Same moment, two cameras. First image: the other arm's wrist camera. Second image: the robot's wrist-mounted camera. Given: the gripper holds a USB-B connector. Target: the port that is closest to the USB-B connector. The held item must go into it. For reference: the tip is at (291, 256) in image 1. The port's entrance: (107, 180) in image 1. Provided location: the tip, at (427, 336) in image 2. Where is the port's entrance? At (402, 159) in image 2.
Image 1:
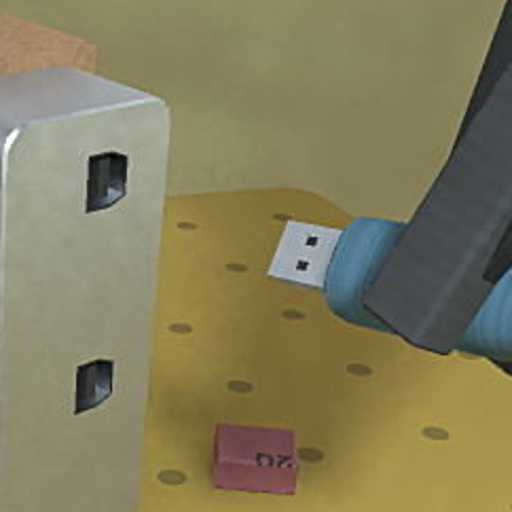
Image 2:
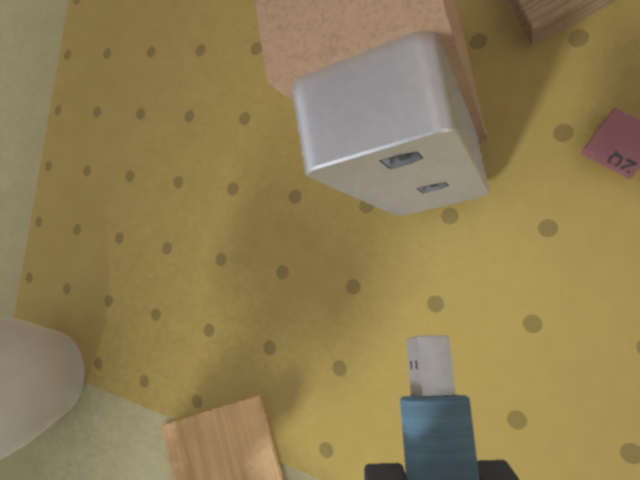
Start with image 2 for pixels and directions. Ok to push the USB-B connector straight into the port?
No. Tilt the USB-B connector's tail end 5° right and 9° away from the camera, pivoting on its tip. Turn it 32° counterclockwise, as seen from its tail end. Move the USB-B connector 2 mm right and 1 mm away from the camera. Then slide it straight in.
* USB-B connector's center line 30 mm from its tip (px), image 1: (469, 294)
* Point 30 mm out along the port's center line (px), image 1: (247, 239)
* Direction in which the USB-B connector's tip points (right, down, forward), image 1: [-0.65, -0.27, 0.71]
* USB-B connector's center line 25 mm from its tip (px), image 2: (440, 465)
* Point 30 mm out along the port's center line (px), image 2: (427, 290)
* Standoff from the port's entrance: 40 mm
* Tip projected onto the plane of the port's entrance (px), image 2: (393, 161)
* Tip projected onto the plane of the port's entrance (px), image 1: (99, 175)
